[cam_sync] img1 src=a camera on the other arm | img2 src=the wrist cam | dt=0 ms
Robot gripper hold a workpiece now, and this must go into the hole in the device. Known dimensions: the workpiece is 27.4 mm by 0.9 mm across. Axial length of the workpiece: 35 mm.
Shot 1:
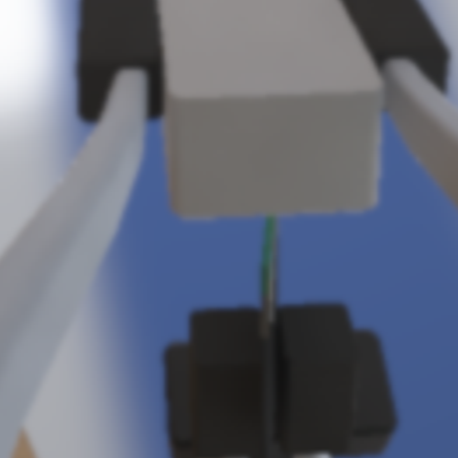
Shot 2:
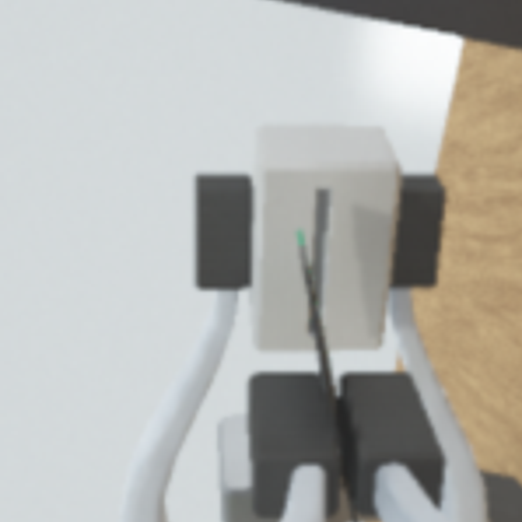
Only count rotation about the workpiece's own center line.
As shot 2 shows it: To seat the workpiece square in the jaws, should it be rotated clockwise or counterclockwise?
Clockwise
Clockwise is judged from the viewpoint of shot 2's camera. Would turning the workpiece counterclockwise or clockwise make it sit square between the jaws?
Clockwise
